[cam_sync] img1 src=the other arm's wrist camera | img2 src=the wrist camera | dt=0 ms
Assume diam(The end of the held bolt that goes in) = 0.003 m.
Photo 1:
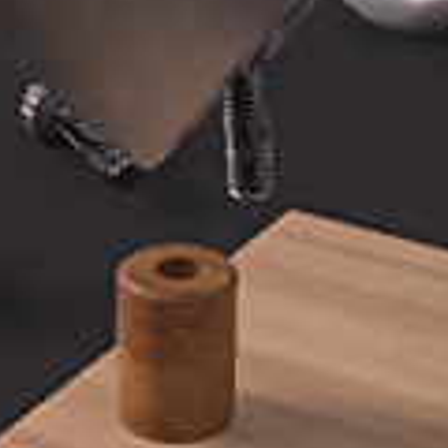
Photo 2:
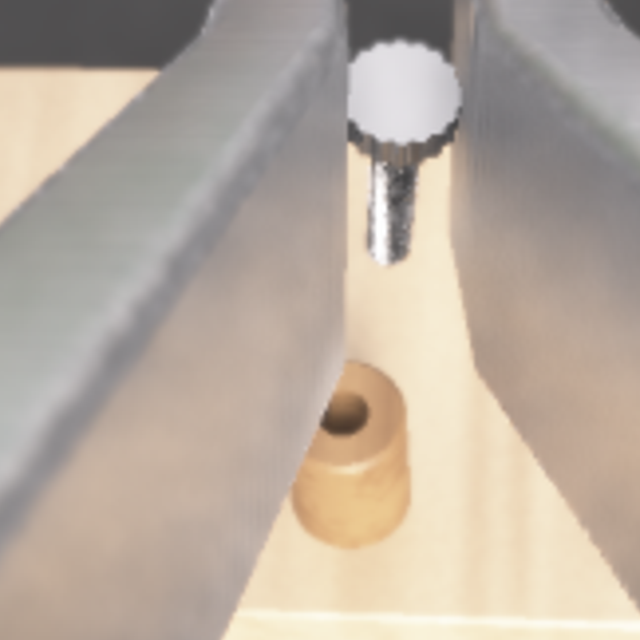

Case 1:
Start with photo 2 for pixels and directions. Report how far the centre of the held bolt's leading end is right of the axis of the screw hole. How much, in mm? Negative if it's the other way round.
3.8
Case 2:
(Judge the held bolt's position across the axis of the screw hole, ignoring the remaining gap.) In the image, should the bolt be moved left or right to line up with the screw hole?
Left
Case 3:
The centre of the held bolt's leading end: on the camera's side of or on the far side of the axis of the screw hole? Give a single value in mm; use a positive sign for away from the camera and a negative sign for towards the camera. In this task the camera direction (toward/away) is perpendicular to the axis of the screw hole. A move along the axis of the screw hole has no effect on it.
6.8
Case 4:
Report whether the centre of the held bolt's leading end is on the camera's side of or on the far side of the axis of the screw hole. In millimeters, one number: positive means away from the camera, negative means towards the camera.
6.8
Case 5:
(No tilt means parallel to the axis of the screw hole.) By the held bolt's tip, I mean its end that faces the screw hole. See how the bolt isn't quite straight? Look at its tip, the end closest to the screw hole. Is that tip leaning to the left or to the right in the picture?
Left
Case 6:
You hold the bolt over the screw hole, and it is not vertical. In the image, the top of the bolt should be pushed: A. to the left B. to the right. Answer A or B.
A
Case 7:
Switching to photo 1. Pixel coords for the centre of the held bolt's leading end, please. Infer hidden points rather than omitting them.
(250, 189)
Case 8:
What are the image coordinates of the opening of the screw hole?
(178, 268)
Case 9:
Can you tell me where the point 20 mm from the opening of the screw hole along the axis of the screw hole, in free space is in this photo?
(182, 1)
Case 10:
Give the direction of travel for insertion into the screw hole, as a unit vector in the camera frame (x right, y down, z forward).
[-0.02, 0.91, 0.41]
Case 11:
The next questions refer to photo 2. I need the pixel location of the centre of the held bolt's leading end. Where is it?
(388, 247)
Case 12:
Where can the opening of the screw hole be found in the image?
(342, 413)
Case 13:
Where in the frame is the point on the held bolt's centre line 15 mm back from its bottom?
(398, 118)
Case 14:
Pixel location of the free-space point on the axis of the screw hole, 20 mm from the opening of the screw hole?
(326, 251)
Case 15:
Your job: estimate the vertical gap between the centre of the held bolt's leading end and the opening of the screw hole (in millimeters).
9.2 mm
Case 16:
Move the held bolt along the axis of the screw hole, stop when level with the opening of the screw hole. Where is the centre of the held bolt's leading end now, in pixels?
(392, 319)
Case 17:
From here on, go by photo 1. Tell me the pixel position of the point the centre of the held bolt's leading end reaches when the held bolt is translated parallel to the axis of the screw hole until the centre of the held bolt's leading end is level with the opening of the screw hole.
(246, 311)
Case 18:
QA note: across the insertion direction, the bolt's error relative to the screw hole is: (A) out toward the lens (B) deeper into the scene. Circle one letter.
A
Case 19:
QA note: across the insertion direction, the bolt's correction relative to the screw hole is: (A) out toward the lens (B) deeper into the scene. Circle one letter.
B
